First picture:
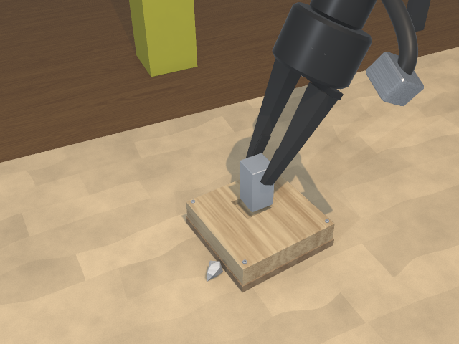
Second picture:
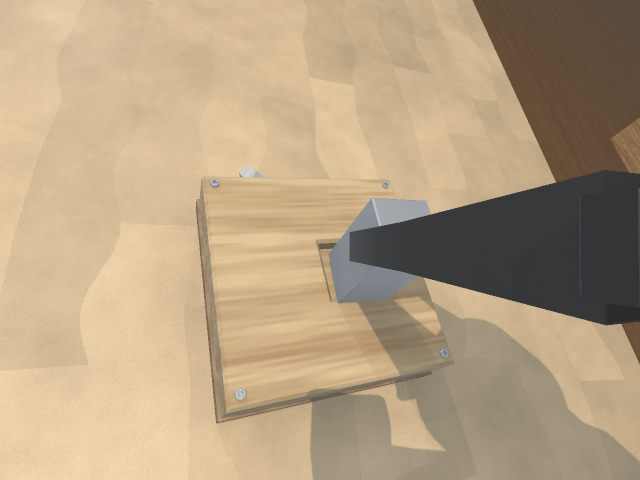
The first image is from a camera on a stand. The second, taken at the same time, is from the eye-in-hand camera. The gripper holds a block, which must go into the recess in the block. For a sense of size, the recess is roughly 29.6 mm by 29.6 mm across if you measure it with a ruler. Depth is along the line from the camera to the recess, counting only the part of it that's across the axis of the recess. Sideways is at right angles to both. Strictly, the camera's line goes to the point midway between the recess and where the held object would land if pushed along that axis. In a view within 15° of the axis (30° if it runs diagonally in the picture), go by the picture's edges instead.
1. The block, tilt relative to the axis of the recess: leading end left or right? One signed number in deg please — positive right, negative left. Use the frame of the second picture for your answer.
0
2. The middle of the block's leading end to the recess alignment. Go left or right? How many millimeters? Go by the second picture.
4.7 mm left
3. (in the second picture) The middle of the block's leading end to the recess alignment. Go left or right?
Left
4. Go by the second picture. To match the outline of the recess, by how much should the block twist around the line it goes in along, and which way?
Anticlockwise, 3°.
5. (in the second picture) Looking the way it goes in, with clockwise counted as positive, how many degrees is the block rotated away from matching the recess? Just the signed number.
+3
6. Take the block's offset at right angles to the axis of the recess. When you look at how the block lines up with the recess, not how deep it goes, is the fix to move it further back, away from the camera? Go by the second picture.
Yes
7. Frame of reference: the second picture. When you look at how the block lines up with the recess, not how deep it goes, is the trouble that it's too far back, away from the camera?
No
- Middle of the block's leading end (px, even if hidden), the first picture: [256, 201]
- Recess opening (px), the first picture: [251, 203]
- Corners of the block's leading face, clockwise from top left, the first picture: [240, 198], [260, 190], [272, 204], [252, 212]
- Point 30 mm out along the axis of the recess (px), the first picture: [252, 181]
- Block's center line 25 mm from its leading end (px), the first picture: [256, 183]
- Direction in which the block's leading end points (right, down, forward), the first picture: [0.01, 0.77, 0.64]
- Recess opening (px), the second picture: [353, 267]
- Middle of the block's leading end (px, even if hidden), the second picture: [356, 277]
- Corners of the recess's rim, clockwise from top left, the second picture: [319, 242], [370, 239], [387, 292], [332, 298]
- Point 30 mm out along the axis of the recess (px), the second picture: [380, 238]
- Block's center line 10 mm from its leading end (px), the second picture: [364, 269]
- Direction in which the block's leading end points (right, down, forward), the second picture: [-0.32, 0.46, 0.83]
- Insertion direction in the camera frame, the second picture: [-0.32, 0.46, 0.83]
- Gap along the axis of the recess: 0.2 mm
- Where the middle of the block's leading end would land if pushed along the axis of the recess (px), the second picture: [355, 277]
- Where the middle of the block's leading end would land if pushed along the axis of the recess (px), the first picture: [256, 201]
